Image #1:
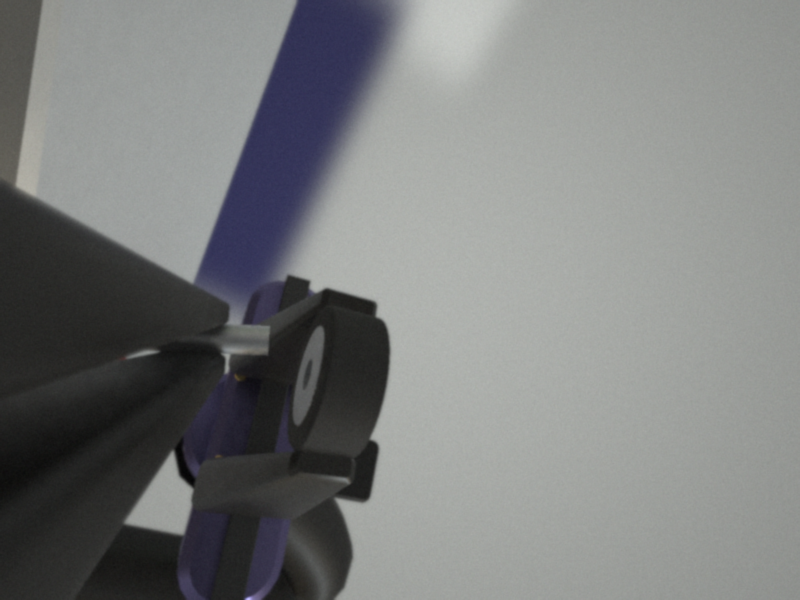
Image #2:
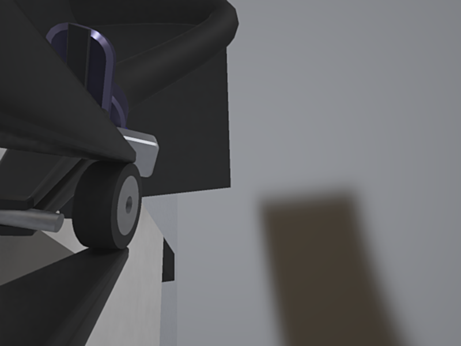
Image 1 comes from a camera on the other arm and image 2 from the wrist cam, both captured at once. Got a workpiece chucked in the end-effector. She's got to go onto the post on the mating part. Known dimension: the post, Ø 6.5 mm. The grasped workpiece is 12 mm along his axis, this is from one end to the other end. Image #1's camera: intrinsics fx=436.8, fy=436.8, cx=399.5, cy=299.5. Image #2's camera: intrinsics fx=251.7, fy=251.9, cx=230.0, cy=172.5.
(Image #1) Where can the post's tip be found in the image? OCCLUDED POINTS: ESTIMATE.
[268, 340]

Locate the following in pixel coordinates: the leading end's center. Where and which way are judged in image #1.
[307, 374]

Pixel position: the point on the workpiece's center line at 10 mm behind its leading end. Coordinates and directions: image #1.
[351, 383]

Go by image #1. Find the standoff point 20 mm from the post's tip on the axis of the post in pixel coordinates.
[356, 344]

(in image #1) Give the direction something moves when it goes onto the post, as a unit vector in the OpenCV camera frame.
[-0.96, -0.07, -0.27]

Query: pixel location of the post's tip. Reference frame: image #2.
[59, 223]

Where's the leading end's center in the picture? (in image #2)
[95, 203]

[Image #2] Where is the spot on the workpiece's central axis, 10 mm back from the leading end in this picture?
[122, 204]

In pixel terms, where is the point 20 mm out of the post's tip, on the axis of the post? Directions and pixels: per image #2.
[119, 232]

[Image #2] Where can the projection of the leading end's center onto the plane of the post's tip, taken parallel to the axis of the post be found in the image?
[70, 198]

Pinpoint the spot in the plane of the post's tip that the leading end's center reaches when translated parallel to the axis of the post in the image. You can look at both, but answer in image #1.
[266, 373]

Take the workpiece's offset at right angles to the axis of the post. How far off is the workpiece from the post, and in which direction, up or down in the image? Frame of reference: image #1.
7.0 mm down

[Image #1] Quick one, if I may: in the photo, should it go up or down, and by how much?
Up, 7.0 mm

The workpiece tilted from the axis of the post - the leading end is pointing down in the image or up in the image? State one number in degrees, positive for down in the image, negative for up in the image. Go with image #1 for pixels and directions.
-10

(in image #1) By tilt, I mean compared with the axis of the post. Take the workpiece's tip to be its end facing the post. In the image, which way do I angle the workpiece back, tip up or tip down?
Tip down

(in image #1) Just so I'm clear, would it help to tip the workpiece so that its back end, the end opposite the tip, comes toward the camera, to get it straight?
Yes

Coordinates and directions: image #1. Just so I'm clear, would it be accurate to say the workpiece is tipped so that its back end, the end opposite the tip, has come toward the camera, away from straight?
No

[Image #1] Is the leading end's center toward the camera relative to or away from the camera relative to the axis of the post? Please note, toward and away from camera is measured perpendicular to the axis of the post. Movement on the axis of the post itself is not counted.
Toward

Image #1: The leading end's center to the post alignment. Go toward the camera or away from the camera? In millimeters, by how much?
6.0 mm away
